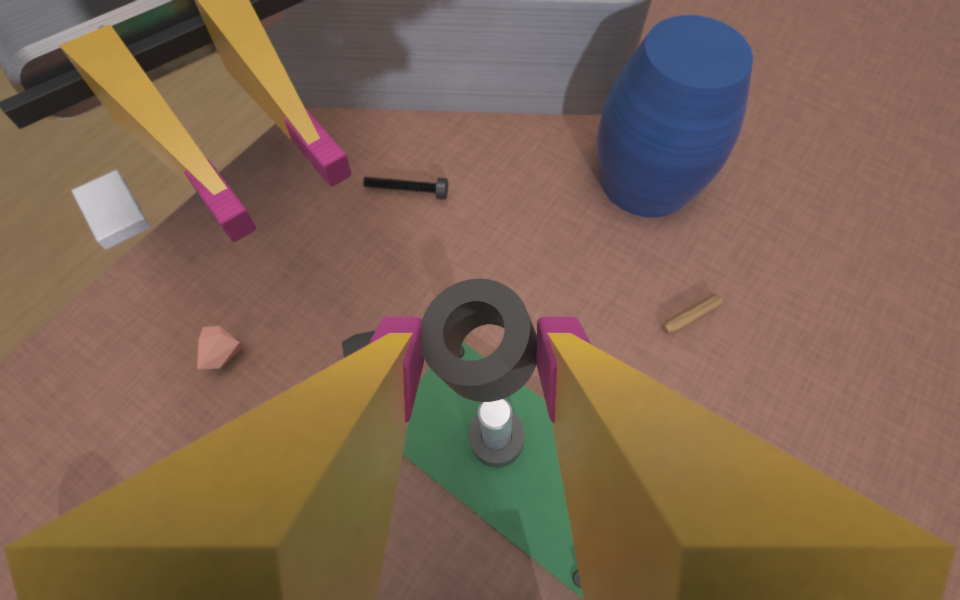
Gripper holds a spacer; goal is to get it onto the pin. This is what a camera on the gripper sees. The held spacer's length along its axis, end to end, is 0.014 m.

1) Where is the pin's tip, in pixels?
(495, 411)
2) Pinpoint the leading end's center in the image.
(487, 351)
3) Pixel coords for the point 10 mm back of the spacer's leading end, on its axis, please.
(477, 336)
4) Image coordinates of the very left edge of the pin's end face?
(480, 412)
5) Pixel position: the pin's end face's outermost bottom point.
(495, 426)
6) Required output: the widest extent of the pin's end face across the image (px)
30
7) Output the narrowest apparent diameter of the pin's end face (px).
29
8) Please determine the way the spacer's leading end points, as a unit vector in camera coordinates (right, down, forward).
[0.22, 0.39, 0.89]
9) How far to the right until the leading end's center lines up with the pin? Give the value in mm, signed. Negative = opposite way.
0.5
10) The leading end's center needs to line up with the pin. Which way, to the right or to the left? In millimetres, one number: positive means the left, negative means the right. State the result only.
-0.5
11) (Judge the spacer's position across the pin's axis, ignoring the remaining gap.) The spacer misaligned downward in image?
Yes
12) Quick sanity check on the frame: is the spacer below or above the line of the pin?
Below
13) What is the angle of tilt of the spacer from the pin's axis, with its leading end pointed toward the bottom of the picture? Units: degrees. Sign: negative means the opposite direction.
0
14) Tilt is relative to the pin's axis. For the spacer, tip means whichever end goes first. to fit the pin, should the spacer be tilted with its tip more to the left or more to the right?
left
